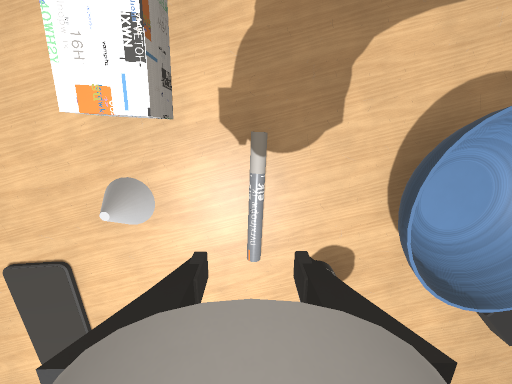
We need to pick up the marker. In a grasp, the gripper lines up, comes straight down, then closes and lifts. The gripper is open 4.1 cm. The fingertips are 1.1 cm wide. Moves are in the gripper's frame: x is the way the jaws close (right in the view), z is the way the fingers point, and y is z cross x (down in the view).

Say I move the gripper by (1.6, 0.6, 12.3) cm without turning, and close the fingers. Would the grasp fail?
Yes.

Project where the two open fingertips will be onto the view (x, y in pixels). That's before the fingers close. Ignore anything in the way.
(246, 198) and (286, 198)

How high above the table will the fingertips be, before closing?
1.5 cm
